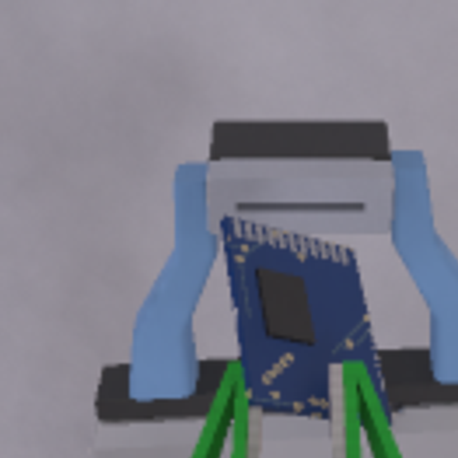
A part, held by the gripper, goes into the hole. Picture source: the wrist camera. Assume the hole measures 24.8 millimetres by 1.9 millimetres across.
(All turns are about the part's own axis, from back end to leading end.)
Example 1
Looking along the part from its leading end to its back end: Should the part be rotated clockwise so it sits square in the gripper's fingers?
yes
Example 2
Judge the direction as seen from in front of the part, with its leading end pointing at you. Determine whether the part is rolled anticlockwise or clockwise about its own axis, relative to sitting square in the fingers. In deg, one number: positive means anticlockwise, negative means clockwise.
32
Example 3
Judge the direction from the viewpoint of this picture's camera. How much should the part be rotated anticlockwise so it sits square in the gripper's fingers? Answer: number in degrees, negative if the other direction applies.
32
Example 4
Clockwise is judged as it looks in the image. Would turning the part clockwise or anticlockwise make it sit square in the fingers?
anticlockwise
